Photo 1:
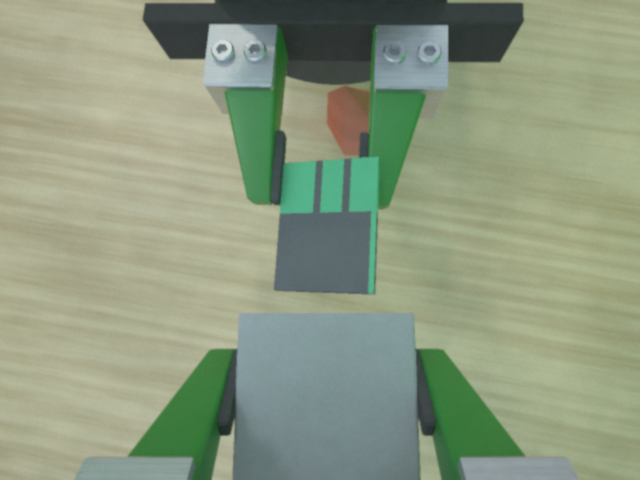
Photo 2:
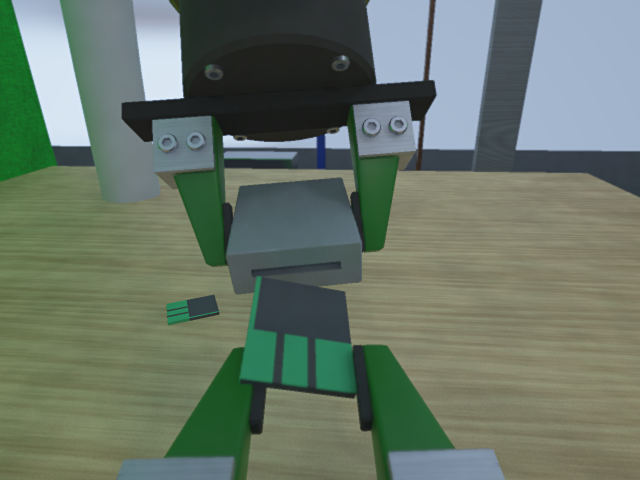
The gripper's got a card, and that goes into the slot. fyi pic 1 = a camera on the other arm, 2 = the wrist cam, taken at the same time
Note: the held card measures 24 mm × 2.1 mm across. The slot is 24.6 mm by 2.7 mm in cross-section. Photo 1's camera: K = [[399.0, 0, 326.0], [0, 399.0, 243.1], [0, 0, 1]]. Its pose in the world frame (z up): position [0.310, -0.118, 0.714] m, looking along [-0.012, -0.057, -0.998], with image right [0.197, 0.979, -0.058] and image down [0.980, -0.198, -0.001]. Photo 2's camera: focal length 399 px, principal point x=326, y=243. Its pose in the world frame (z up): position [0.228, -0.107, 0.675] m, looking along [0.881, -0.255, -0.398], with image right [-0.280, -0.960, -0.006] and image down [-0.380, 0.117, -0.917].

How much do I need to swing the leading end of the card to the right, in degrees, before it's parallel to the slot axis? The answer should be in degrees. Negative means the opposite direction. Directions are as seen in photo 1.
3

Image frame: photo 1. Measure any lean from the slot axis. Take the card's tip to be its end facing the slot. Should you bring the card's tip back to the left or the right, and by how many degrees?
The right, 3°

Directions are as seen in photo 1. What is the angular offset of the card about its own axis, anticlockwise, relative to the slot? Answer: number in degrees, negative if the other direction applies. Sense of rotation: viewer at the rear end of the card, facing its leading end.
-17

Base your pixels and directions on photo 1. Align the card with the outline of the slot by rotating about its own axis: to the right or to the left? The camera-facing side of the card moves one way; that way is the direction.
right

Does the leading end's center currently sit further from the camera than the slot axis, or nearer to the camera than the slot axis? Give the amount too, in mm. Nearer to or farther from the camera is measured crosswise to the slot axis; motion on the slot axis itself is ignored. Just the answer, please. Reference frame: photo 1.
further, 2.2 mm

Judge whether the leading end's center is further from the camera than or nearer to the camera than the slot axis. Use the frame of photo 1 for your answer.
further

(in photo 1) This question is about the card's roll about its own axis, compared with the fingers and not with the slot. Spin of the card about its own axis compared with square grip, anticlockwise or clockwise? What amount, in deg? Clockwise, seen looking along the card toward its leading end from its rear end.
clockwise, 14 degrees
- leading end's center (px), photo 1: x=322, y=292
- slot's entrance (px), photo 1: x=326, y=313
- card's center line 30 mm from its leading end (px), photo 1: x=330, y=169
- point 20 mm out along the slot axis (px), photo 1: x=326, y=225
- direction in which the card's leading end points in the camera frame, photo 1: [-0.06, 0.98, -0.18]
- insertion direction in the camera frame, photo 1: [0.00, 0.98, -0.18]
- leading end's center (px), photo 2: x=301, y=286
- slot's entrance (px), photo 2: x=296, y=269
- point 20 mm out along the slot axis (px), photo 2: x=299, y=321
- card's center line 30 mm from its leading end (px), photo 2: x=299, y=380
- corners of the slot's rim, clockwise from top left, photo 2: x=250, y=269, x=341, y=261, x=341, y=268, x=252, y=277
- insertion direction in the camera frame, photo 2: [-0.10, -0.56, 0.83]
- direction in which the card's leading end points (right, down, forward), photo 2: [-0.04, -0.56, 0.83]
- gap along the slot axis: 4.7 mm
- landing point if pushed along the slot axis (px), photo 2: x=300, y=275
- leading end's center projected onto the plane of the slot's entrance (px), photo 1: x=322, y=313
